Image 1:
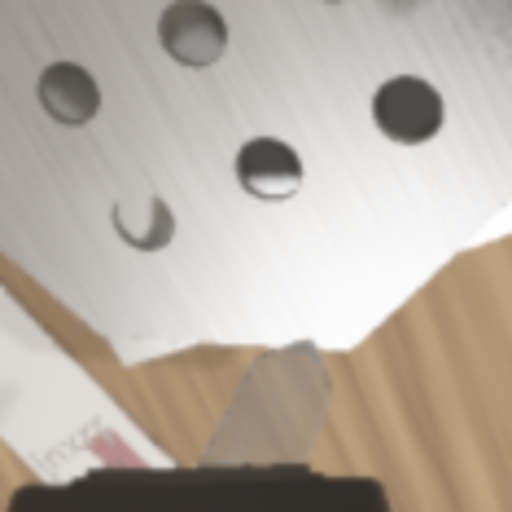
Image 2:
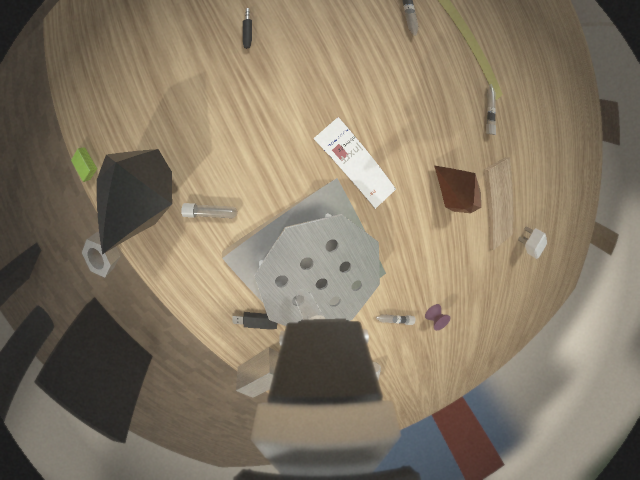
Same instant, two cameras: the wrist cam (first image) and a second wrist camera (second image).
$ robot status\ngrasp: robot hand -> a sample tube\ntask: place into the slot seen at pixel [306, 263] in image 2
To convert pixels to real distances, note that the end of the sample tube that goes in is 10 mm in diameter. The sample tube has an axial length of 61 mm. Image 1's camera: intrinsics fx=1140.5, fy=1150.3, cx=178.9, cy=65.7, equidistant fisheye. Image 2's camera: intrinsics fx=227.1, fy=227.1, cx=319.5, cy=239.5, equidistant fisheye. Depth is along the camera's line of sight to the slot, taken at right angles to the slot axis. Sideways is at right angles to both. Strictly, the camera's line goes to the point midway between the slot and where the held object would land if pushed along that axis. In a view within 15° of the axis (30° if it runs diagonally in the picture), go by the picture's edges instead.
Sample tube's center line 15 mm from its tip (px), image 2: (307, 305)
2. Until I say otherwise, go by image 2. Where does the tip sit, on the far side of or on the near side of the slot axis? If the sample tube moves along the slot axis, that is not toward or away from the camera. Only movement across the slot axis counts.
Near side
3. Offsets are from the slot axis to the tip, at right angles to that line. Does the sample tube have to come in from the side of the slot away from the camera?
No
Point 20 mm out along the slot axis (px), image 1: (232, 230)
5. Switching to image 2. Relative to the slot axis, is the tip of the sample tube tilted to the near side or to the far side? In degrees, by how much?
2° to the near side
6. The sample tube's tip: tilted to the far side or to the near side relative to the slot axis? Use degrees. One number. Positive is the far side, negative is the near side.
-2
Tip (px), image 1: (307, 346)
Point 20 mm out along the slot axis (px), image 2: (314, 275)
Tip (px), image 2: (300, 290)
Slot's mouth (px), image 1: (268, 169)
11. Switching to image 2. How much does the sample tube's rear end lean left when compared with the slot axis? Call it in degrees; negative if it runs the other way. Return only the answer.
0
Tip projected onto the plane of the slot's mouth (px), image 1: (365, 199)
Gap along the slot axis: 40 mm
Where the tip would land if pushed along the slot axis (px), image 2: (287, 263)
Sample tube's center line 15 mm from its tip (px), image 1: (274, 416)
